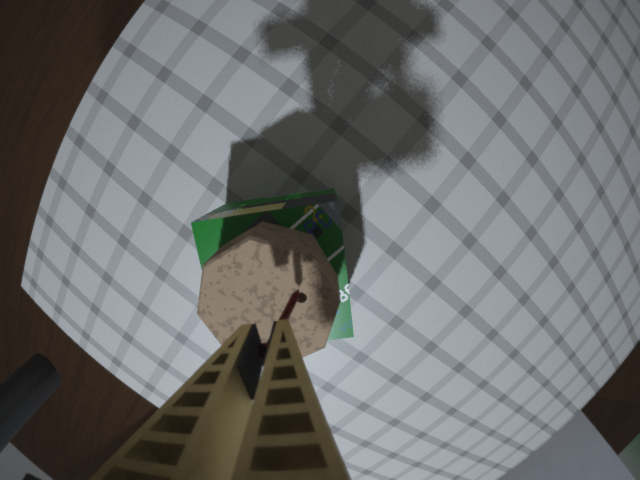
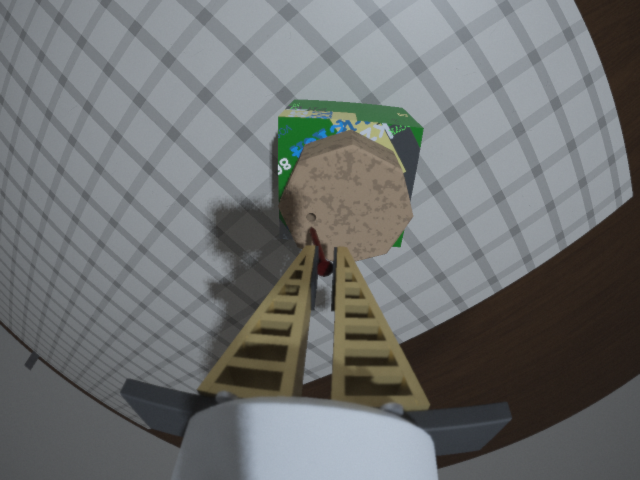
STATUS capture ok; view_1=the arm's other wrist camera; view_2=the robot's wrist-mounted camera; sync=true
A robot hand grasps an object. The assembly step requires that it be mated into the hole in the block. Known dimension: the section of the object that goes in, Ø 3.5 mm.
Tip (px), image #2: [311, 226]
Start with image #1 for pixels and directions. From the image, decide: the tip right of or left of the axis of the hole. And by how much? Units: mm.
2 mm left
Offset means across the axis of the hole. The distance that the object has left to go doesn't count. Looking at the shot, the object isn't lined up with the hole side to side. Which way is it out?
Left
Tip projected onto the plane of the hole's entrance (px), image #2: [311, 225]
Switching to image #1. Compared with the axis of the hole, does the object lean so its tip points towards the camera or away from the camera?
Towards
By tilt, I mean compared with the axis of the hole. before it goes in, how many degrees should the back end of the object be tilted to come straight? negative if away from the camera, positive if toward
+10°
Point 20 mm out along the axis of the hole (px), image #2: [307, 238]
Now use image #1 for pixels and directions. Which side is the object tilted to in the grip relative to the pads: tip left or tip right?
Right
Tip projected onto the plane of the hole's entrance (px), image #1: [298, 288]
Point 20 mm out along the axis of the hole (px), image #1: [298, 319]
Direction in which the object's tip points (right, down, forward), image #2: [-0.16, -0.46, 0.87]
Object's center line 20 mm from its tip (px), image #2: [317, 244]
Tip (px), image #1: [298, 289]
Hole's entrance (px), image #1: [301, 297]
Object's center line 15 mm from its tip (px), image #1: [288, 308]
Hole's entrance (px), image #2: [311, 217]
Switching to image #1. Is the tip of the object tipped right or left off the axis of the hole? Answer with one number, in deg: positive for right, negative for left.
10
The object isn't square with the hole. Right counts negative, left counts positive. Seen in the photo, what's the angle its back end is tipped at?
10°
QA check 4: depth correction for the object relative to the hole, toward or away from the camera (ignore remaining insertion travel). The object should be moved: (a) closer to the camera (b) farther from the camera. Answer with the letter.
b
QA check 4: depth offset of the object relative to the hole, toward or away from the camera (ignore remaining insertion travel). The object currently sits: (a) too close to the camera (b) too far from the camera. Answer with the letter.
a
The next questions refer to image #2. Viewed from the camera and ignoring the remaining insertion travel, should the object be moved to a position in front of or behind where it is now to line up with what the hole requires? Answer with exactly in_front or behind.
in_front
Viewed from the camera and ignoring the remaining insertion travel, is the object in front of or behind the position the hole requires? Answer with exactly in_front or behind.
behind
